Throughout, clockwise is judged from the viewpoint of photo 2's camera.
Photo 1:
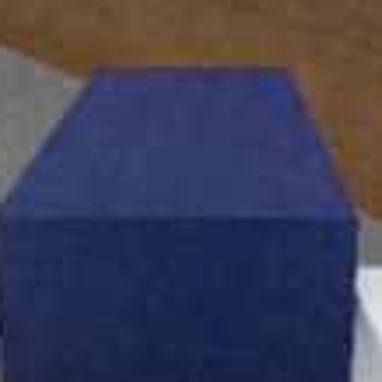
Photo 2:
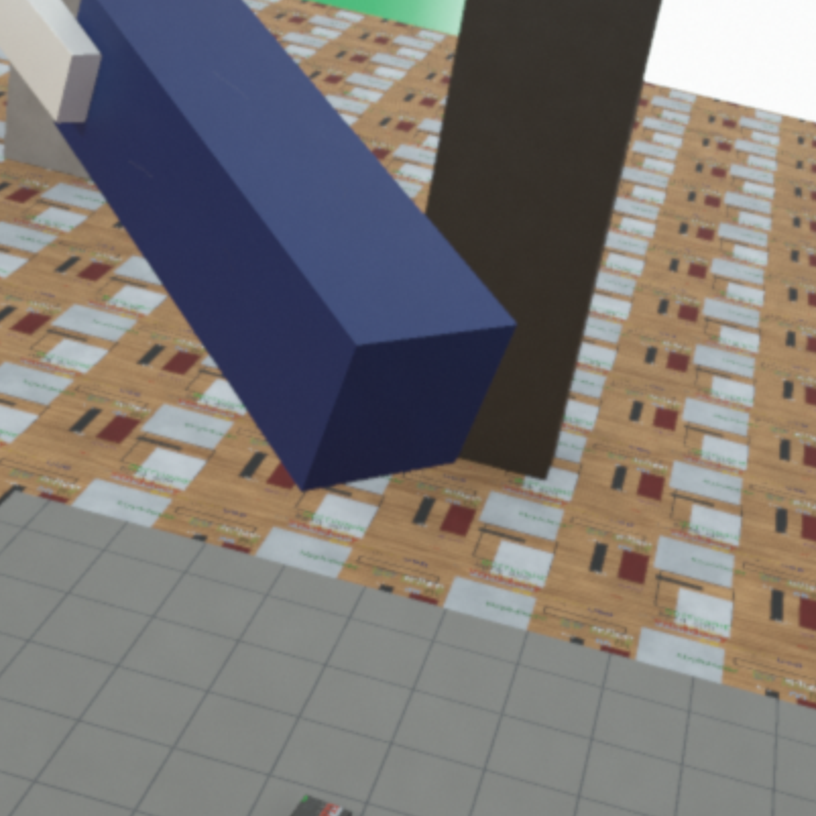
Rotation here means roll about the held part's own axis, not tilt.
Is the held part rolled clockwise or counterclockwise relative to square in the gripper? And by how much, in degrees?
0°
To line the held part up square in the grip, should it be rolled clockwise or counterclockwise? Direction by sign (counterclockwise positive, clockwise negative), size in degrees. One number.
0
